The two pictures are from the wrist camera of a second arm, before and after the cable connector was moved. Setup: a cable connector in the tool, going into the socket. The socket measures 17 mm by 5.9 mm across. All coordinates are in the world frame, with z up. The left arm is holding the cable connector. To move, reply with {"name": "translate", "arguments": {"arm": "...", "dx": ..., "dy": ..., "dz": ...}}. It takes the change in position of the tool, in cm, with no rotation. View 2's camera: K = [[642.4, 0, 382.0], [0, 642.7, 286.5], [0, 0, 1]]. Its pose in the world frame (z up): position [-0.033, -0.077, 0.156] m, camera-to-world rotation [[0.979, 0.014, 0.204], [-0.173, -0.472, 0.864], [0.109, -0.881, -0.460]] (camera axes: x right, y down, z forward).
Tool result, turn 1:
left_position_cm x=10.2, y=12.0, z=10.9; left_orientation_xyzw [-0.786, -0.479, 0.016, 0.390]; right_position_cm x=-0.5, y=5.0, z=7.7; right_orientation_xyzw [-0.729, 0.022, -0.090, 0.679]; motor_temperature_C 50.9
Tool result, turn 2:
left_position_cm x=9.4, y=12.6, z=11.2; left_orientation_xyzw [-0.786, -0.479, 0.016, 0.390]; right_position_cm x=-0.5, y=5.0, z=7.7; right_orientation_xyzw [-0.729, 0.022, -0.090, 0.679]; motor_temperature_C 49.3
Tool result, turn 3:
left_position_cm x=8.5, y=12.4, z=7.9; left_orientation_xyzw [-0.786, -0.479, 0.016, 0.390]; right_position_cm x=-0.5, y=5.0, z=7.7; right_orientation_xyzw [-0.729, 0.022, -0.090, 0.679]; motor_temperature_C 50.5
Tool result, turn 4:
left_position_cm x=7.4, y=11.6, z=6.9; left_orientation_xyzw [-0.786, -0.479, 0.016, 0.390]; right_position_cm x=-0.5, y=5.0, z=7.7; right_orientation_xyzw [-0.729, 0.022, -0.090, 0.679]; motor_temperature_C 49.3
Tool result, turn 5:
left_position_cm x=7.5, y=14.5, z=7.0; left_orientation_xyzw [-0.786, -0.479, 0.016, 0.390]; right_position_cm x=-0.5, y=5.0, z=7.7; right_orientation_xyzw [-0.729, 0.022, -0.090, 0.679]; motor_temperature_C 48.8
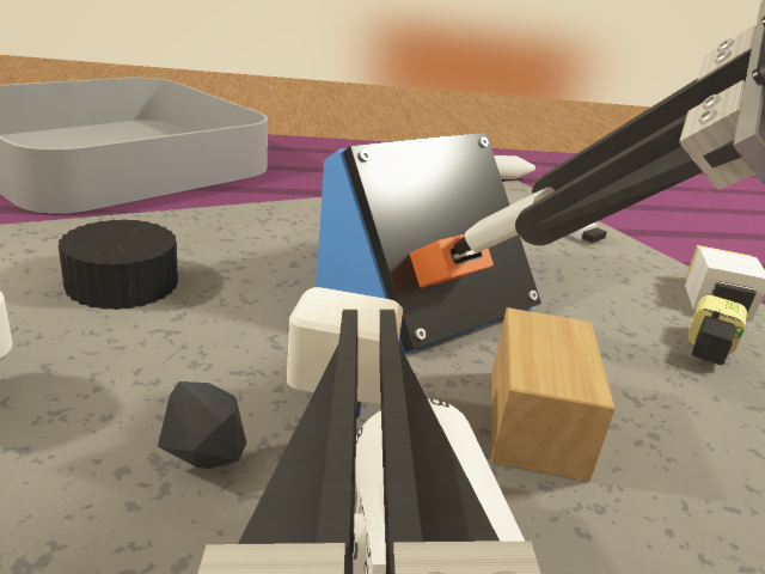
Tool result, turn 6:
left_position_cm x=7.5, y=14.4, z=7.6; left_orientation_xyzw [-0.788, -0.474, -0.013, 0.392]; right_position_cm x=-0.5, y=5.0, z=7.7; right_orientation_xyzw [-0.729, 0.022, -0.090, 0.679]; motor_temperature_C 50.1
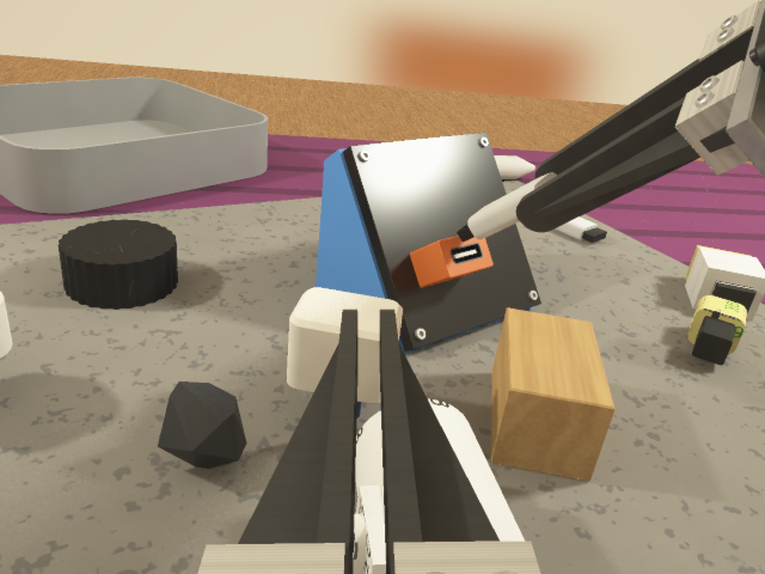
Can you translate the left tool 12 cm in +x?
{"name": "translate", "arguments": {"arm": "left", "dx": 12.0, "dy": 0.0, "dz": 0.0}}
